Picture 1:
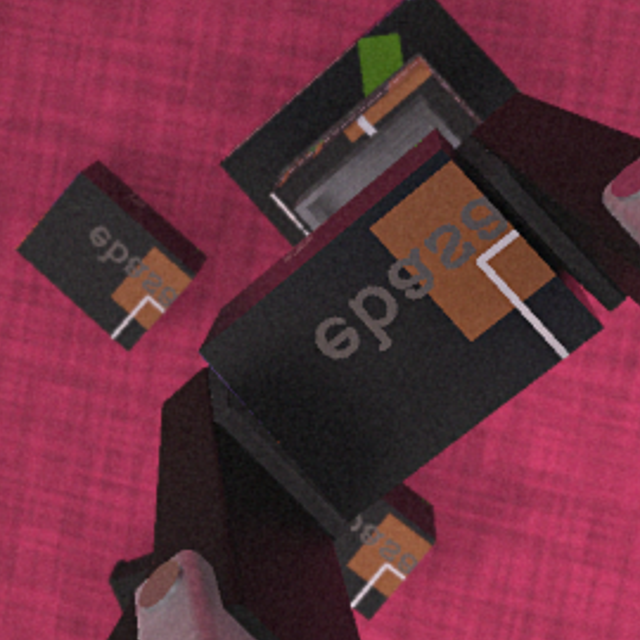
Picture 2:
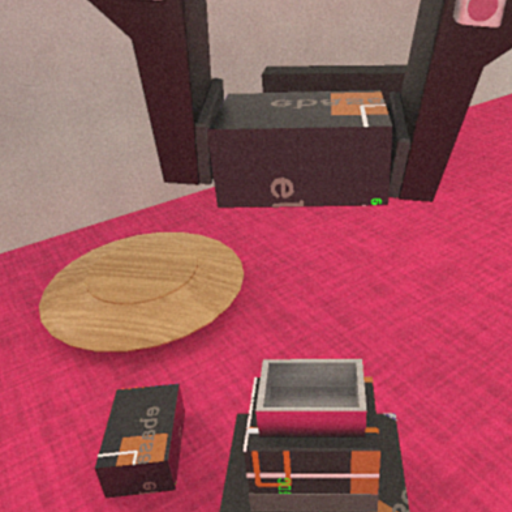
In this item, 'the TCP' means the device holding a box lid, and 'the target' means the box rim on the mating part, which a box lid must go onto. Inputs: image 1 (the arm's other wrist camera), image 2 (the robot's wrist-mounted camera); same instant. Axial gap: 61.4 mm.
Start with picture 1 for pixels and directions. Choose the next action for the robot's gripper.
It's lined up and straight, so guide it straight on.
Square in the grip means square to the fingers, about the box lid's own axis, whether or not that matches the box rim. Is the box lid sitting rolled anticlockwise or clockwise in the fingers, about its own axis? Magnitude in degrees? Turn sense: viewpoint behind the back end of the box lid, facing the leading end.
1 degree clockwise
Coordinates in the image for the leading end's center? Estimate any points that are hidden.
[393, 296]
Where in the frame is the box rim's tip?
[394, 196]
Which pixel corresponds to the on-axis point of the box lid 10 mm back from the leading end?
[393, 321]
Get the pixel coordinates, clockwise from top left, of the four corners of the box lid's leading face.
[220, 308], [435, 127], [579, 283], [353, 459]
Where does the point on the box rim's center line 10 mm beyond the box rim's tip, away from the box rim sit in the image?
[394, 208]
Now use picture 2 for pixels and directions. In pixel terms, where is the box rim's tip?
[311, 383]
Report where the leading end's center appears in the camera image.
[304, 182]
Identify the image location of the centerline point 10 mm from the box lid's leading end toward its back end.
[302, 138]
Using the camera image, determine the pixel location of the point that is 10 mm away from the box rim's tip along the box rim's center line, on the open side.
[310, 356]
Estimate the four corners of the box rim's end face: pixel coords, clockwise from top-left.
[263, 359], [362, 359], [366, 411], [255, 411]
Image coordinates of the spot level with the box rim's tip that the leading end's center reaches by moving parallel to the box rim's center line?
[311, 383]
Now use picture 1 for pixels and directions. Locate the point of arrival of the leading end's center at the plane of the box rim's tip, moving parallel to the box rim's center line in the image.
[392, 196]
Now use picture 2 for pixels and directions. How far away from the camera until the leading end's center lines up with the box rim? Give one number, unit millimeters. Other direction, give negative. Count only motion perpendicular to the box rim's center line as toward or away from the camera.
0
